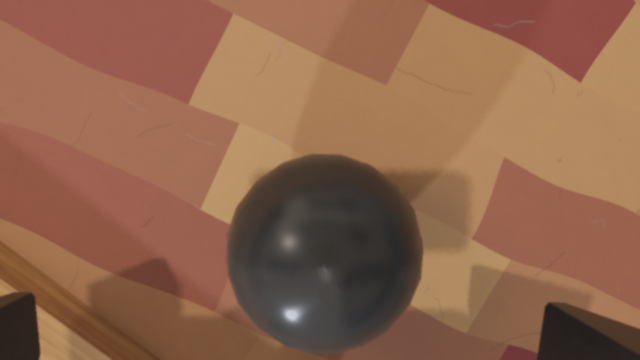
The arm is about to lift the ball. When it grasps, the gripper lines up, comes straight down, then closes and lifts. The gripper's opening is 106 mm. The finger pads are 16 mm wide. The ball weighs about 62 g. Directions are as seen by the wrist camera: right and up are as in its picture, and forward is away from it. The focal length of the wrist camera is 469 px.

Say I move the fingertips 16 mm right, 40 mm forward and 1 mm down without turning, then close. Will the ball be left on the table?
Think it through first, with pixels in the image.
Open fingertips: (176, 285) and (532, 292)
Their height above the table: 34 mm
Way in: clear.
The fingers overlap it by 24 mm from their tips.
Width at the pads: 55 mm
Once gripped, the pads press on it about 15° from head-on.
Weight: about 62 g
Center of mass: (324, 250), 10 mm horizontally from the middle of where it's gripped
The pads can hold that.
Answer: No.
